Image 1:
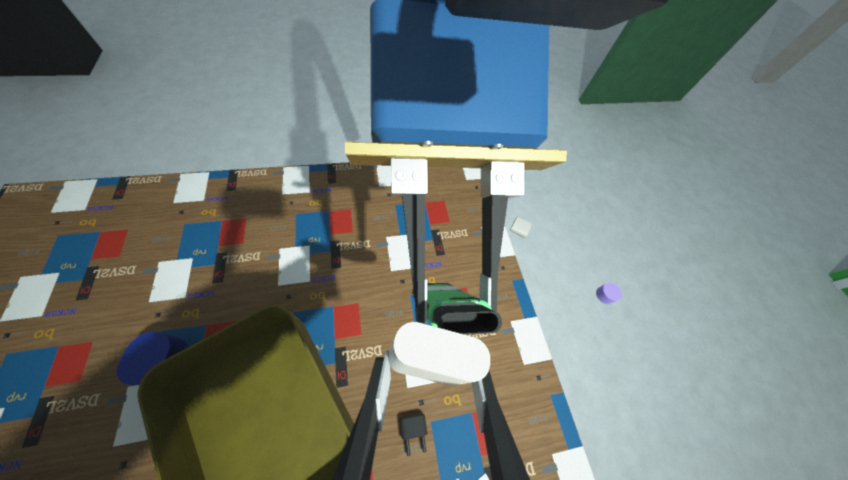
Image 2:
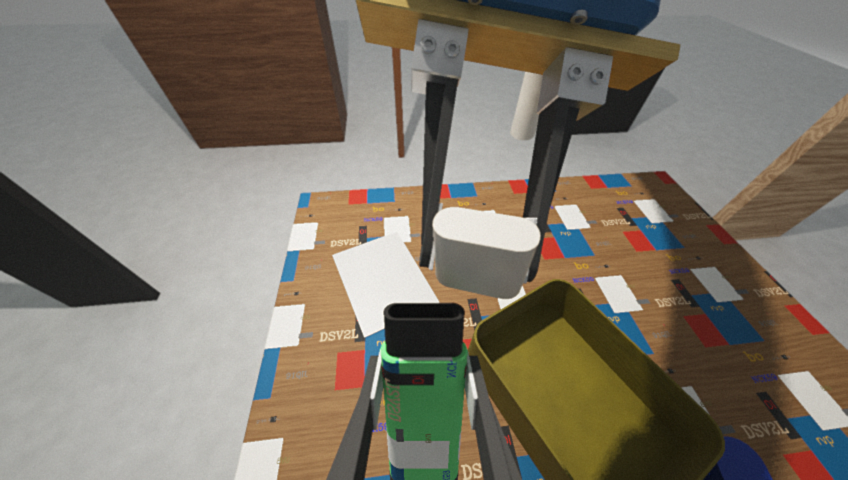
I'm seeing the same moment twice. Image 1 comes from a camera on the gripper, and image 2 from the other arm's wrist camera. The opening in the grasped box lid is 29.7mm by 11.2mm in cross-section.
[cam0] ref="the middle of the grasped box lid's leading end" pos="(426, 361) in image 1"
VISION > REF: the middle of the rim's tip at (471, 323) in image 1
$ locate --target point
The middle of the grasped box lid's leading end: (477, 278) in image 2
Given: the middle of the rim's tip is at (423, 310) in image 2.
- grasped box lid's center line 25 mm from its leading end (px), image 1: (440, 352)
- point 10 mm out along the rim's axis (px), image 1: (478, 329)
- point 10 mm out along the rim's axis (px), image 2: (423, 286)
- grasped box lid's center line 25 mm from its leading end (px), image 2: (483, 235)
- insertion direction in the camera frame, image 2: [0.00, 0.91, 0.41]
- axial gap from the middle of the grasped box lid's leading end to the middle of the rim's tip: 4.9 mm
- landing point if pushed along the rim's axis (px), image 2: (476, 289)
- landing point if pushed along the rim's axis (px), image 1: (425, 357)
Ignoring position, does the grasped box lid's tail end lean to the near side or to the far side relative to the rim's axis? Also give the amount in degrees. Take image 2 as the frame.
near side, 26°
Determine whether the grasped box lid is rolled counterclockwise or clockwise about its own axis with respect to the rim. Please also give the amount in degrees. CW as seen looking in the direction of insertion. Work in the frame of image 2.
clockwise, 17°
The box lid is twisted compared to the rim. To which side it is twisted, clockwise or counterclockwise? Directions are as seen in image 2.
Clockwise
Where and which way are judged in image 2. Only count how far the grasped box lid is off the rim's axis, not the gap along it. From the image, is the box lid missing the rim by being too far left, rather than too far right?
No
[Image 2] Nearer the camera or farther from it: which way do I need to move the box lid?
Nearer the camera.
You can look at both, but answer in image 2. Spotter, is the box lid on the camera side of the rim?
No
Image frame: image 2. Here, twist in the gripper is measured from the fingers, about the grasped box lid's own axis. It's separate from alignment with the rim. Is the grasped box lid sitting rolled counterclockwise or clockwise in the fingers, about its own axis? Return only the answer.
clockwise
